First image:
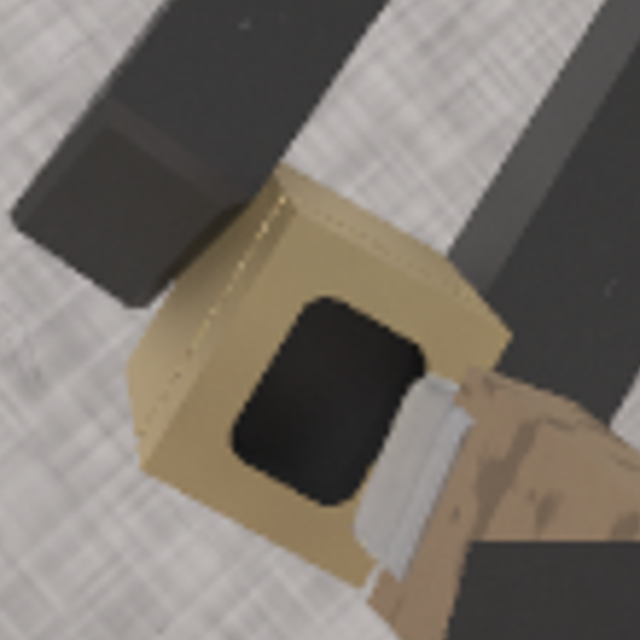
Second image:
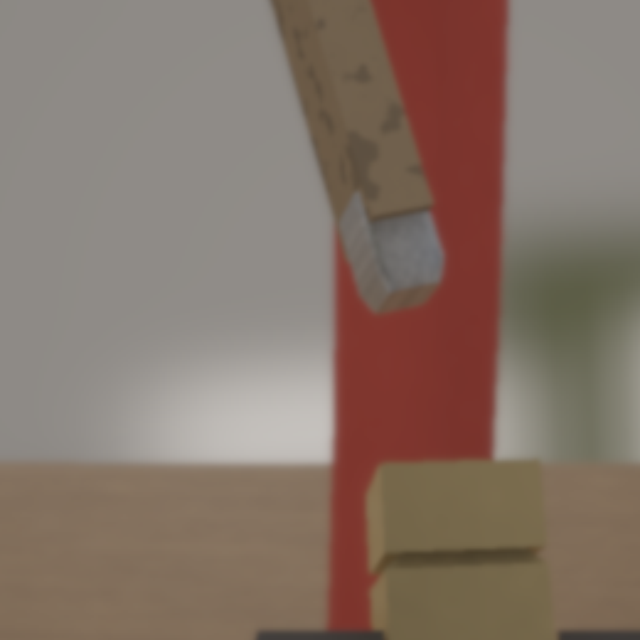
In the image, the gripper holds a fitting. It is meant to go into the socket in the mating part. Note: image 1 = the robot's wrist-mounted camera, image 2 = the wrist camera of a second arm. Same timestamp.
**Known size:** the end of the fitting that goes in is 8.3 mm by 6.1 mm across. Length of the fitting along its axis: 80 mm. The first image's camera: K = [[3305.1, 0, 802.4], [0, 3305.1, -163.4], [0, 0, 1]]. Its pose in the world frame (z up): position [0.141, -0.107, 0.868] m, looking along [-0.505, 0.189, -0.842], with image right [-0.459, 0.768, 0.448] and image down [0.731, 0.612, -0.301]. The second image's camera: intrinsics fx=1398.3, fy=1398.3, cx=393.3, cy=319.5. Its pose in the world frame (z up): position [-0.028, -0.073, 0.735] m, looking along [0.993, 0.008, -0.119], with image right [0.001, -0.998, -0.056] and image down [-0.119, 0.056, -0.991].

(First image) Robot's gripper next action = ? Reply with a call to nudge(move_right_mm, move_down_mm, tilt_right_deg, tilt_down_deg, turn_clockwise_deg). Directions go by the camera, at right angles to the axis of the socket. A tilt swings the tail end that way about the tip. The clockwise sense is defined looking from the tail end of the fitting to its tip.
nudge(-3.2, -0.1, -12, -6, 8)
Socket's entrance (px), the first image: [329, 401]
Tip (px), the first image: [427, 462]
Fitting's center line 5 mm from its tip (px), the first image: [463, 494]
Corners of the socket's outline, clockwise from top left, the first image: [315, 285], [438, 355], [342, 517], [217, 448]
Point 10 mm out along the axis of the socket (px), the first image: [347, 439]
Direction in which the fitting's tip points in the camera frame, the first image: [-0.42, -0.12, 0.90]
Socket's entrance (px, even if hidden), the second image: [448, 478]
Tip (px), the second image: [407, 298]
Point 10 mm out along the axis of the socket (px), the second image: [441, 364]
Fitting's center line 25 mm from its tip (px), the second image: [330, 42]
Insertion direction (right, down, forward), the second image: [0.05, 0.96, -0.29]
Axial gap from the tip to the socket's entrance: 15.6 mm
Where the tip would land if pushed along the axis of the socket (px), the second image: [417, 475]
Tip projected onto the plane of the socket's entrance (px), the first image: [392, 401]

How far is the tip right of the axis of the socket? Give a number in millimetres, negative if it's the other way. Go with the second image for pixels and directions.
-2.6

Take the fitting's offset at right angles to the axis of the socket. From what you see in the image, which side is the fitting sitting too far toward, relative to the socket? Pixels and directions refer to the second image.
The left

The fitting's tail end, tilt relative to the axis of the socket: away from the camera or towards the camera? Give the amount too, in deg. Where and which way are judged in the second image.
Towards, 3 degrees

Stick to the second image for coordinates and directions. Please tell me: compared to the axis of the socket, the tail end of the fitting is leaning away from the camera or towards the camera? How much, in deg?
Towards, 3 degrees

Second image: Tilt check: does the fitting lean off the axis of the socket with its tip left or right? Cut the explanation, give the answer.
Right
